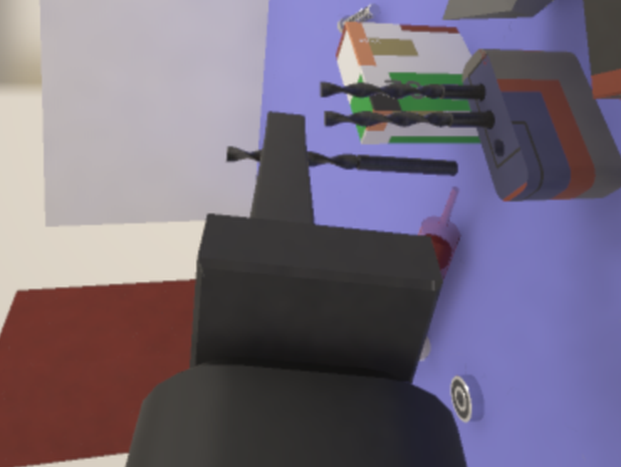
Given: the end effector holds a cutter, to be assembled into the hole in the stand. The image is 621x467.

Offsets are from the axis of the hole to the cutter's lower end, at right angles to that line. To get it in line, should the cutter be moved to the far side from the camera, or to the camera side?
To the camera side, 8.9 mm.

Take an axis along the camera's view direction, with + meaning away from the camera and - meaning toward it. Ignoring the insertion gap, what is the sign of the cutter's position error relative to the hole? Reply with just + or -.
+

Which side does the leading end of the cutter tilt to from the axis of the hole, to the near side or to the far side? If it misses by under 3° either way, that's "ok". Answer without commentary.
Near side

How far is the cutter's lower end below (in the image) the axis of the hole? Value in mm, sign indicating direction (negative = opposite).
5.8

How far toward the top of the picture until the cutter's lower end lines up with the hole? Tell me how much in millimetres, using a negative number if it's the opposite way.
5.8

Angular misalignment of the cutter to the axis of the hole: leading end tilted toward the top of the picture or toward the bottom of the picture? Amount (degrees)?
4.2° down

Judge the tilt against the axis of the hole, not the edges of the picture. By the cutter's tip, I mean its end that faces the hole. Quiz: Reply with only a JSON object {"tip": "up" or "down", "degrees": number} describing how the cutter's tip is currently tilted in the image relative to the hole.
{"tip": "down", "degrees": 4.2}
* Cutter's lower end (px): (455, 168)
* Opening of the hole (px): (498, 148)
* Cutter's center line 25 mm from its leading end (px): (378, 163)
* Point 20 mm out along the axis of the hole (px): (437, 149)

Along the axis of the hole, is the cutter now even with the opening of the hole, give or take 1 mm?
No
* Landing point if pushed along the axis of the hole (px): (483, 167)
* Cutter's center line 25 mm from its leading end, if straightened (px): (380, 169)
